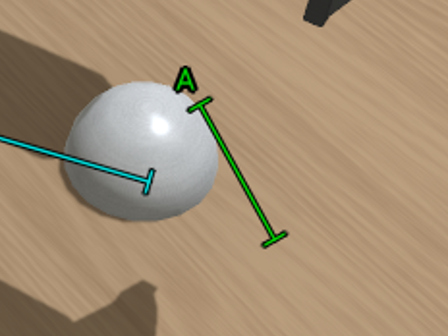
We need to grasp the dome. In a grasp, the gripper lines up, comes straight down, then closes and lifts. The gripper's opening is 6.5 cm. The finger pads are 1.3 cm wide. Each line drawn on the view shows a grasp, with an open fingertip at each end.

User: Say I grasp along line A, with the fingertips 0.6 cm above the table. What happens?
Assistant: A finger hits the dome on the way in.
